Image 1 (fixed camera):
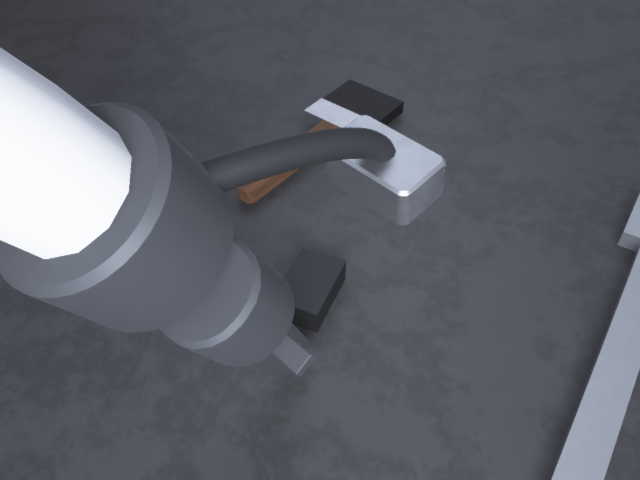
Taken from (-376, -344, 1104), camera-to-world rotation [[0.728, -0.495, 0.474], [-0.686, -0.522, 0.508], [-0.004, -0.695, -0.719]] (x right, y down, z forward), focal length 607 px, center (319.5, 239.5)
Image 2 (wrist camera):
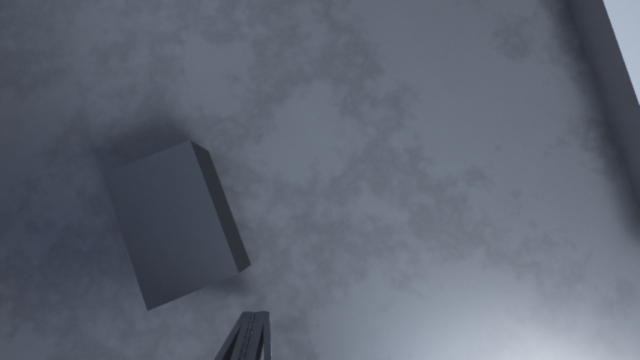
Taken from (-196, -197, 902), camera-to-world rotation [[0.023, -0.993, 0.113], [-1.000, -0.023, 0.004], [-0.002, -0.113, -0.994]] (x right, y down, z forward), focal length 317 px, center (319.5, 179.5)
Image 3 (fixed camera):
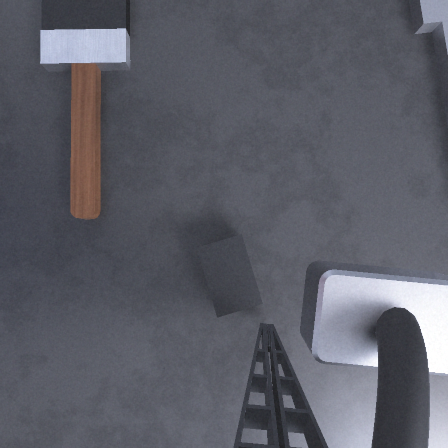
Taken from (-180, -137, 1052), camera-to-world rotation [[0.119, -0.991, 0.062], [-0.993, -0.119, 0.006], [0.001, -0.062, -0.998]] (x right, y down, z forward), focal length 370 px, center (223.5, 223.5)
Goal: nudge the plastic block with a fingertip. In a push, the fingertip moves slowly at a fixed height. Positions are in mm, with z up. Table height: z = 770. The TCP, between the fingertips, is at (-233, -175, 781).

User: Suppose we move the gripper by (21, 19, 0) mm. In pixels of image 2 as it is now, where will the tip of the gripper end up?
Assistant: (208, 257)

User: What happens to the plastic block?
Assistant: It slides along with almost no turn.

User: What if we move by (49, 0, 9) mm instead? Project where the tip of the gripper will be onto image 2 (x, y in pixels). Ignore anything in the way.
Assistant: (257, 181)

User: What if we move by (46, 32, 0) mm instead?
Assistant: (179, 189)

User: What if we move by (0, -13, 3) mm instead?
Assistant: (290, 320)
